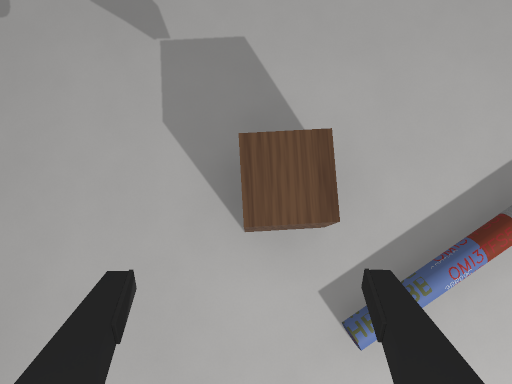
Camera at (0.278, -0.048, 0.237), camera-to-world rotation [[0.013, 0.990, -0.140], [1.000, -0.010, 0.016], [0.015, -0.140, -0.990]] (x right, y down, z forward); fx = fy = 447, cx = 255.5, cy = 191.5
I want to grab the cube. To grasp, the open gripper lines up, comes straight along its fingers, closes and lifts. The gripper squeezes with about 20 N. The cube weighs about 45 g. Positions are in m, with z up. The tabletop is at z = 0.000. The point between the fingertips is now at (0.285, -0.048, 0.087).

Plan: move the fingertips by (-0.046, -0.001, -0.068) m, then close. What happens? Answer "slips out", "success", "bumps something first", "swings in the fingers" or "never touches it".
bumps something first
